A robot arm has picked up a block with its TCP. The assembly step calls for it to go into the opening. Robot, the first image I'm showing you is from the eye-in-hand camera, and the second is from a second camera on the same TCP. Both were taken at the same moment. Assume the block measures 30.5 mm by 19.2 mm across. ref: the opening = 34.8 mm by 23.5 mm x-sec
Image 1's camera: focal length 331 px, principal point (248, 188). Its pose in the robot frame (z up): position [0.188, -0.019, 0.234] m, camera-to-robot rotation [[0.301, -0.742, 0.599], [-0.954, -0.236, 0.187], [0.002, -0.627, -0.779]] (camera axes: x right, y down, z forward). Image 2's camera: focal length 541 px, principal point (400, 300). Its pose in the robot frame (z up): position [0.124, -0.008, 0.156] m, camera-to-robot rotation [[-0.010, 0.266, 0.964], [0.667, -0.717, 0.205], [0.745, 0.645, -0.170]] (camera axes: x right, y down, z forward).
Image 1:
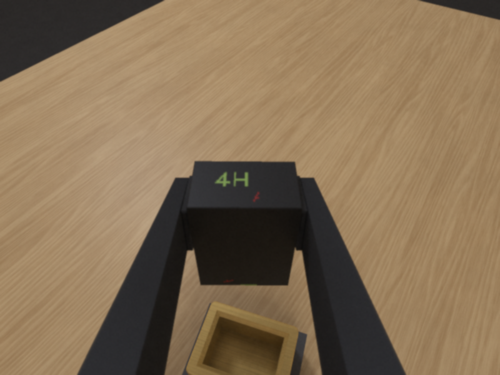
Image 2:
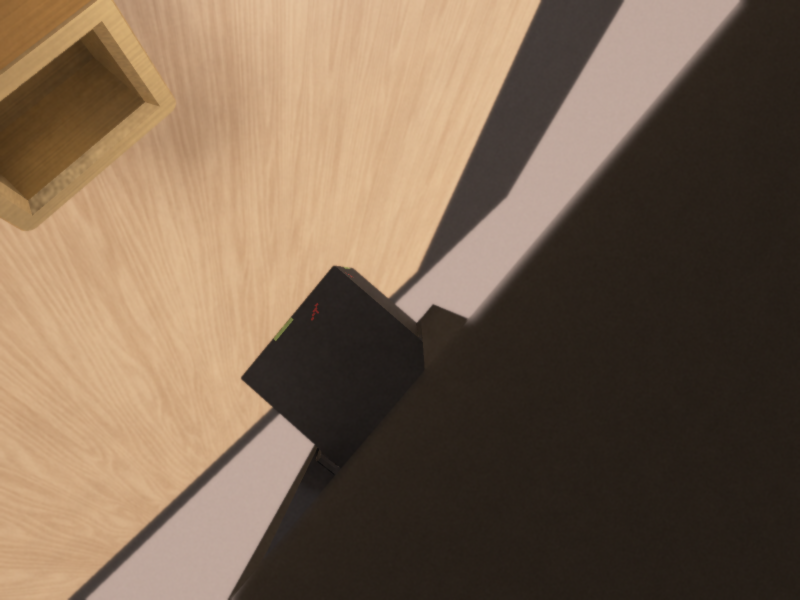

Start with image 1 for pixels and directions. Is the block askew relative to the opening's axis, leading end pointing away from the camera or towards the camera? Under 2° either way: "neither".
towards

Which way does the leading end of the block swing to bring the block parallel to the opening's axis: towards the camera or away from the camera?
away

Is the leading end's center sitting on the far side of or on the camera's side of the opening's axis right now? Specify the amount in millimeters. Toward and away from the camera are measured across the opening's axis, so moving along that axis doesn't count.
15.5 mm to the far side

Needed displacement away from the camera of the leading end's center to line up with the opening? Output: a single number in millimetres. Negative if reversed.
-15.5

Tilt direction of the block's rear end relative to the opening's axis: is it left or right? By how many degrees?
1° right

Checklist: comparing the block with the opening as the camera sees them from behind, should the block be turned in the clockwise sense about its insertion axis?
Yes

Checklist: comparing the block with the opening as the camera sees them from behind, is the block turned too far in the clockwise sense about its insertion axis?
No

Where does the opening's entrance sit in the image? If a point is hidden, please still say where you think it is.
(244, 349)

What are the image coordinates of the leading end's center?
(244, 262)

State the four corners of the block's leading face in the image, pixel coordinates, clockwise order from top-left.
(205, 240), (283, 241), (288, 286), (200, 285)

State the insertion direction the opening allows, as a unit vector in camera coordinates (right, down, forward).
[0.00, 0.63, 0.78]

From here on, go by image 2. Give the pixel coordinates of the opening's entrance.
(64, 126)

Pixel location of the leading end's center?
(299, 318)

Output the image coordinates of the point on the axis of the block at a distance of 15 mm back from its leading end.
(350, 363)

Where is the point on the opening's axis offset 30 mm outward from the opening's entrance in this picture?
(158, 213)

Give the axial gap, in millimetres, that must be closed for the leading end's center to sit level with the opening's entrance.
62.3 mm

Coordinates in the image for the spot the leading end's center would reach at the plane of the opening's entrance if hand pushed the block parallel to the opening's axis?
(114, 150)

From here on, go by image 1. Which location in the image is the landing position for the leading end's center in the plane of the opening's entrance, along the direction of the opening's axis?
(245, 316)
